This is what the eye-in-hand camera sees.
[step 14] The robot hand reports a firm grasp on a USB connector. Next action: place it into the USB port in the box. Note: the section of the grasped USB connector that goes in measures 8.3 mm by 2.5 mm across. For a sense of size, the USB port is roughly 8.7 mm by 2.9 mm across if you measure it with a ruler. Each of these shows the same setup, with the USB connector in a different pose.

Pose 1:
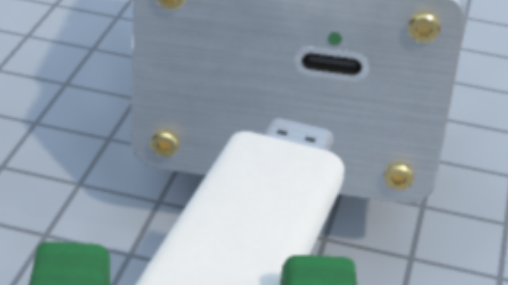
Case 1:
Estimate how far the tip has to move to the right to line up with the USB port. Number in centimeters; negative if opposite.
0.2

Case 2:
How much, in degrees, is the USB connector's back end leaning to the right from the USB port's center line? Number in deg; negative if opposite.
-11

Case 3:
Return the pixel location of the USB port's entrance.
(331, 64)

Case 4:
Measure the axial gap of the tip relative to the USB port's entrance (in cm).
1.8

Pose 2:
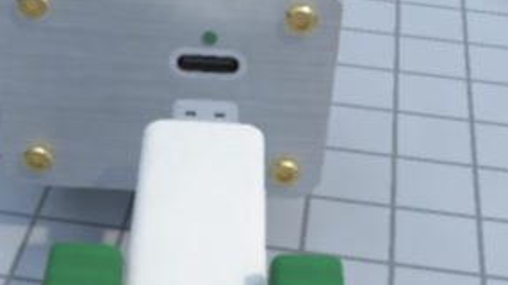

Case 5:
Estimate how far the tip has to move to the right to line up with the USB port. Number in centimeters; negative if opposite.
0.0

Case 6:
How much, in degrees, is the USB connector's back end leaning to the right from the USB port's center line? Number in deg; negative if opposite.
0

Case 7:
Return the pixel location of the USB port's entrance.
(208, 64)

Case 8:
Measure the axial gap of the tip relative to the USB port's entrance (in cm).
1.0

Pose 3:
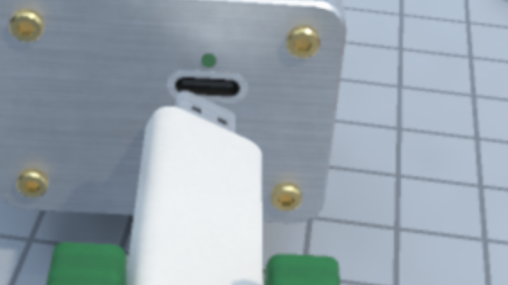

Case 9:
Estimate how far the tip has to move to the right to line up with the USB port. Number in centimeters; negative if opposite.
0.0

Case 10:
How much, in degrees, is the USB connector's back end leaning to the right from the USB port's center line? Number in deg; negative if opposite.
0

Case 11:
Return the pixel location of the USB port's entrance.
(207, 86)

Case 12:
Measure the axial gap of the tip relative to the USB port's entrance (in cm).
0.5

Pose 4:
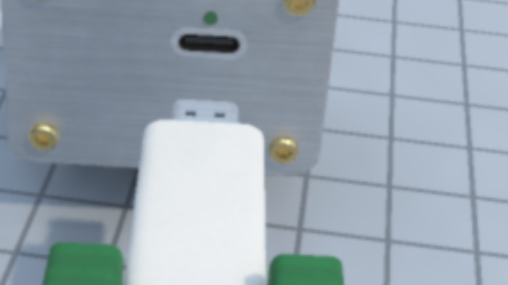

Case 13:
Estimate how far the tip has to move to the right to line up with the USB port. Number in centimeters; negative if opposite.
0.0

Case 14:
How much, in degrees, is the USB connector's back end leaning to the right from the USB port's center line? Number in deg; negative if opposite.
0

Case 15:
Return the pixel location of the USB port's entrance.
(209, 43)

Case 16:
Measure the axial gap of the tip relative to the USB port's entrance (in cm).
1.6

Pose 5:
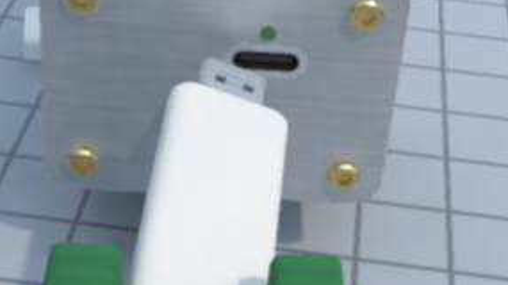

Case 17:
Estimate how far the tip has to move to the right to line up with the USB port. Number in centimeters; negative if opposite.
0.4

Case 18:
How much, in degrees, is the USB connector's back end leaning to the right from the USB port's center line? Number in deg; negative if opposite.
-5

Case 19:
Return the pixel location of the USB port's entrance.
(265, 61)

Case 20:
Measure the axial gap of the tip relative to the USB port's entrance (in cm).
0.4

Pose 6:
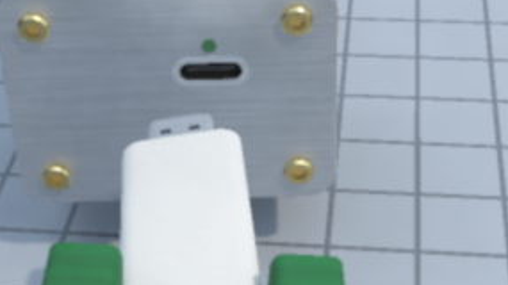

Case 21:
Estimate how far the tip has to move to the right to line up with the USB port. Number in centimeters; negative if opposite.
0.3

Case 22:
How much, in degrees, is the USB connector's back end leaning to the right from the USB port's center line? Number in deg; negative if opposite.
4

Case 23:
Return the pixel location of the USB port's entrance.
(210, 71)

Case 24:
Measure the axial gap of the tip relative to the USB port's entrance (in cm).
1.2

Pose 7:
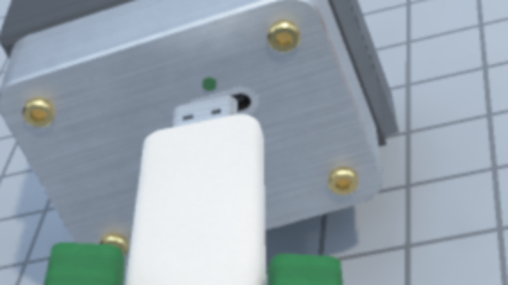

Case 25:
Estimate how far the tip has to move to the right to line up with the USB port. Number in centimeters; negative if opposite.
0.2

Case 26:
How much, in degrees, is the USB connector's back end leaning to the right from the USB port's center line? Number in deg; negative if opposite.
0

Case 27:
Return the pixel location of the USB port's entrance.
(220, 107)

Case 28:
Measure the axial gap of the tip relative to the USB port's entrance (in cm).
0.8

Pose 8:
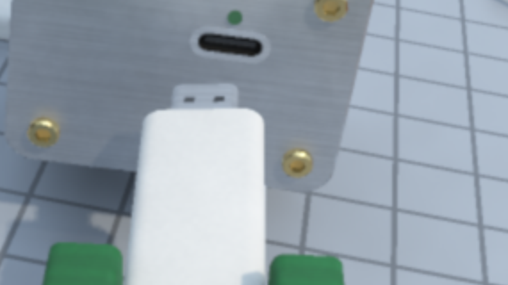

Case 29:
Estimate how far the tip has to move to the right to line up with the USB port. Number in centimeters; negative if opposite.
0.3

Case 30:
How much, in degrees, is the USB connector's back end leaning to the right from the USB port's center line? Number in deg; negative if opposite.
0

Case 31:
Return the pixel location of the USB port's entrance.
(230, 44)

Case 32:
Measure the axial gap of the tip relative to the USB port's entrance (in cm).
0.8
